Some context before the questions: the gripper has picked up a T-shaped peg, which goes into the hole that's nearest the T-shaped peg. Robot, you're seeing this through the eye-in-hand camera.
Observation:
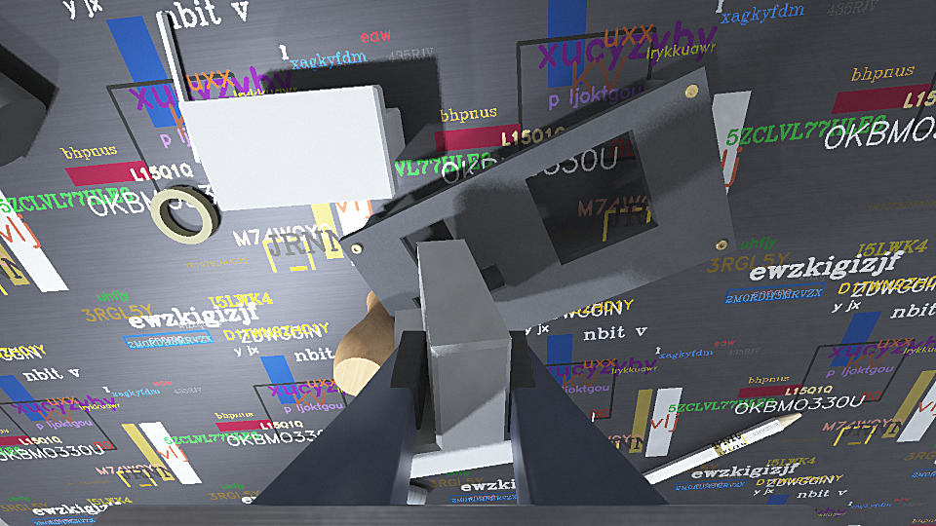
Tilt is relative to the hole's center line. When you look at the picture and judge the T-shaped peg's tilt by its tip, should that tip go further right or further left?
The tip should go further right.
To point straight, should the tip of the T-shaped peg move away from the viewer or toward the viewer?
toward
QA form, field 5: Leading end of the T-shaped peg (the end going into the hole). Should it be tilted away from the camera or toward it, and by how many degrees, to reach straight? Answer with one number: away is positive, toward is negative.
-5.9°
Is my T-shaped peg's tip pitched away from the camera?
Yes.
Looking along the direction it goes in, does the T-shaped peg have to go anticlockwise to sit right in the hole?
Yes
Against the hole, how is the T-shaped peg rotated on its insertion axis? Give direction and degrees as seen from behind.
Clockwise 26.0°
